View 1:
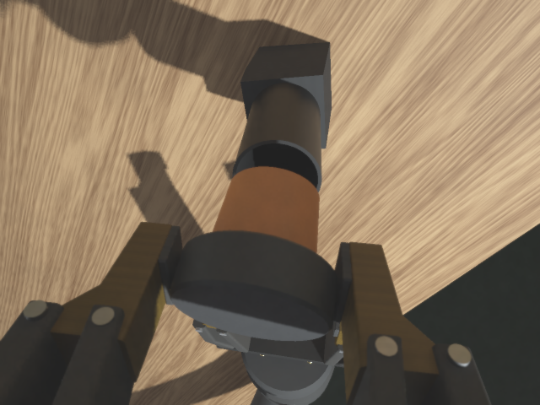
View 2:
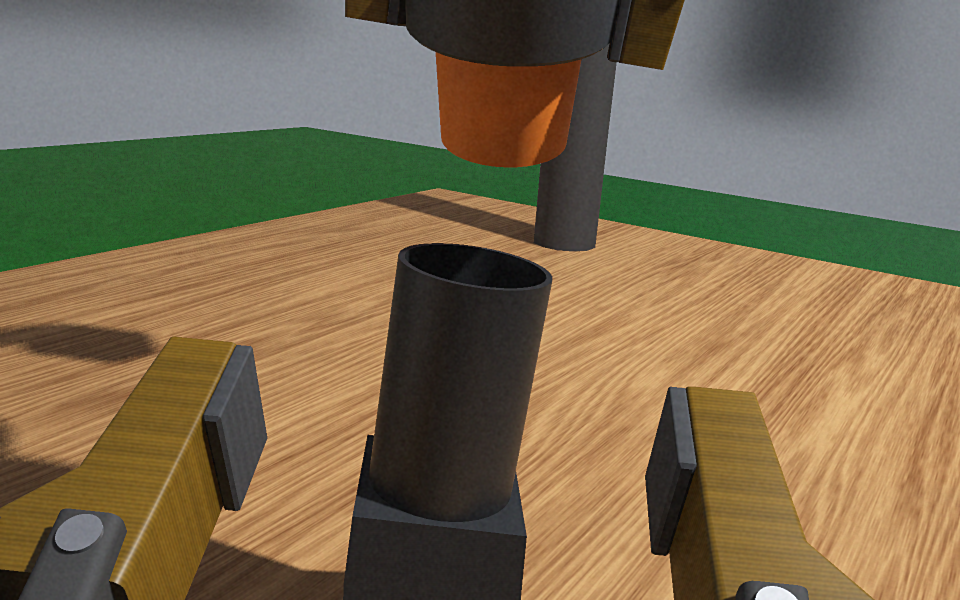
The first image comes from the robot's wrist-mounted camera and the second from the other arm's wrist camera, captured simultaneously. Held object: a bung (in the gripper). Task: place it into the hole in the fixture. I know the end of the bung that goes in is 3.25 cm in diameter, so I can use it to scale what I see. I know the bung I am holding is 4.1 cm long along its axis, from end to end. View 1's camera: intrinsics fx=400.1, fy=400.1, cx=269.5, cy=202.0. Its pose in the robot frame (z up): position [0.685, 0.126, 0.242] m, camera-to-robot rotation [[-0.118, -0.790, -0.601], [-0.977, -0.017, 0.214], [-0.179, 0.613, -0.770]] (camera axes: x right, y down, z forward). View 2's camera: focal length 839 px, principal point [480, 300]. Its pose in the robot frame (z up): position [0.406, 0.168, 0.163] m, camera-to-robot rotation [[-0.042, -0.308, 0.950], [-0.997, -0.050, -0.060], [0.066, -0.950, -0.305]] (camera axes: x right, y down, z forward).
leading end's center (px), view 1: [274, 195]
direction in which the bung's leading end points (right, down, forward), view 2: [-0.03, 0.80, 0.59]
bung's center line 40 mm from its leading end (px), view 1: [249, 314]
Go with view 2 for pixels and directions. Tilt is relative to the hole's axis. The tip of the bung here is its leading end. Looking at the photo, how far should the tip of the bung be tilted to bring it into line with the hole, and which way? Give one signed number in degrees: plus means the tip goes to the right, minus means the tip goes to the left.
-6°
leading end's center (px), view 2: [503, 138]
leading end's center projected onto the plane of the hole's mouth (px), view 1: [280, 151]
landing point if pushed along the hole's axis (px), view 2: [484, 252]
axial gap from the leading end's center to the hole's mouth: 28 mm
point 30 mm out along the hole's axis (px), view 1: [270, 228]
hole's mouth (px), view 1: [276, 179]
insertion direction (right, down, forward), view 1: [0.09, -0.61, 0.79]
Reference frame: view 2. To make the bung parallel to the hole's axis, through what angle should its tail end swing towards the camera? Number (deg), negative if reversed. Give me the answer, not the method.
-19
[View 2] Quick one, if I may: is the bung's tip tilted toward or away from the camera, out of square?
Away
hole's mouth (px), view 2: [475, 265]
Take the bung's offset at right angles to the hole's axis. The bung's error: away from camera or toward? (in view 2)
Away from the camera.
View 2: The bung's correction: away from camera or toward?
Toward the camera.
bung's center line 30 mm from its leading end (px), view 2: [510, 11]
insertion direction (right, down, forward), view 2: [-0.16, 0.94, 0.30]
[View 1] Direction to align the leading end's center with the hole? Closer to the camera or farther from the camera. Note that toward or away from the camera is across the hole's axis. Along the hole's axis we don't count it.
farther
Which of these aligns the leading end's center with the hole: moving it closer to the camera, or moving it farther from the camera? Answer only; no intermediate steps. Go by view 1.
farther
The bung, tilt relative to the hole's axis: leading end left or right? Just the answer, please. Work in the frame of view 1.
right
